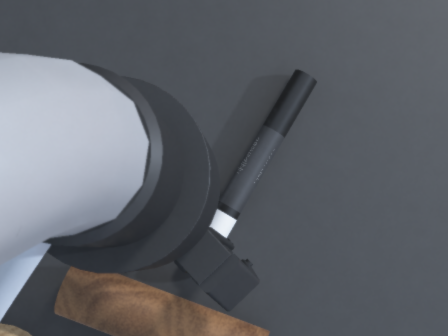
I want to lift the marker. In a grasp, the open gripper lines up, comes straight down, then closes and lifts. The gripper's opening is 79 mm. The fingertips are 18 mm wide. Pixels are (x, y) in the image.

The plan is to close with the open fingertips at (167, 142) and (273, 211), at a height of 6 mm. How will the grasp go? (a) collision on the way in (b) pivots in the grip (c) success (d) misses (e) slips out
c
